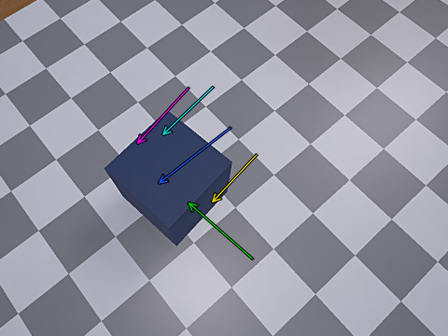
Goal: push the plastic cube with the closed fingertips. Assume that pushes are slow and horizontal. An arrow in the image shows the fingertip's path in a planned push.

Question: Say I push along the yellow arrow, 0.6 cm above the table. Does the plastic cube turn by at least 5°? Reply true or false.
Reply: true
